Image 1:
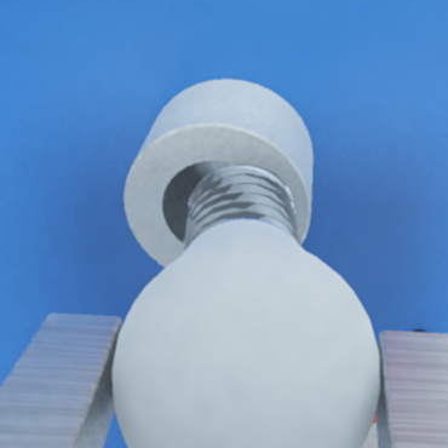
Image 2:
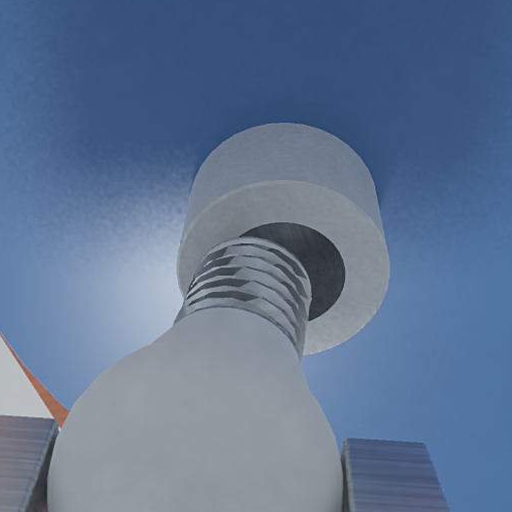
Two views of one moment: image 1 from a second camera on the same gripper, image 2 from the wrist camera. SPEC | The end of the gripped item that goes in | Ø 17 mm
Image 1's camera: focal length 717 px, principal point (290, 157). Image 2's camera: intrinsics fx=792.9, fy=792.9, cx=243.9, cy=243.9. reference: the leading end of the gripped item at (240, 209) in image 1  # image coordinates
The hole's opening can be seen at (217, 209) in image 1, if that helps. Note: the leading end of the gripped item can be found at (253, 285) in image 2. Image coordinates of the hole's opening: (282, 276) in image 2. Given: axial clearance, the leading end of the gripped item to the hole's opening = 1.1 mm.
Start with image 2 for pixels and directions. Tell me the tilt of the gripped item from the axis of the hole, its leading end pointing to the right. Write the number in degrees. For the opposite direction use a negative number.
7

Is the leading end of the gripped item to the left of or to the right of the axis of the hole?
Left

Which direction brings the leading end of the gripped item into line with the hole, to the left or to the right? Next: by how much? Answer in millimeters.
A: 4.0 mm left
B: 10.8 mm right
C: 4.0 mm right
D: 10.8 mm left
C

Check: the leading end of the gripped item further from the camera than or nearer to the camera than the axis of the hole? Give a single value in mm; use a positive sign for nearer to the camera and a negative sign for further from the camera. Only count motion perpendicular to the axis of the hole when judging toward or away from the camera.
-0.9

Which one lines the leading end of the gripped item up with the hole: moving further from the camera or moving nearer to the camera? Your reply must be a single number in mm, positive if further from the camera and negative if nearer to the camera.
-0.9

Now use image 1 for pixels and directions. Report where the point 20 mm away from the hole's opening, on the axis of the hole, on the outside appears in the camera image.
(196, 286)

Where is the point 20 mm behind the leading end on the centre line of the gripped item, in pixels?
(244, 286)

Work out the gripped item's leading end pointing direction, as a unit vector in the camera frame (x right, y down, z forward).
[-0.08, -0.45, 0.89]

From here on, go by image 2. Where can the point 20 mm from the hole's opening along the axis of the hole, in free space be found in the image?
(281, 371)

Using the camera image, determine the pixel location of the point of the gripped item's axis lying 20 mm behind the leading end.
(226, 380)

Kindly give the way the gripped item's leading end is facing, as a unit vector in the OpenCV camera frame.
[0.17, -0.52, 0.84]

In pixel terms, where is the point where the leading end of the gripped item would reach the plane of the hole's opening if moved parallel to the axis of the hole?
(253, 280)

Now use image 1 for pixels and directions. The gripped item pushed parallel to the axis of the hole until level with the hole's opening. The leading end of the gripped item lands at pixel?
(241, 205)

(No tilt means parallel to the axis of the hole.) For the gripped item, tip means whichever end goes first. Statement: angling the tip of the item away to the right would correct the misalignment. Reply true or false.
true

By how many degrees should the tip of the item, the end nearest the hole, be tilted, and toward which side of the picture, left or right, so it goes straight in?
7° to the right
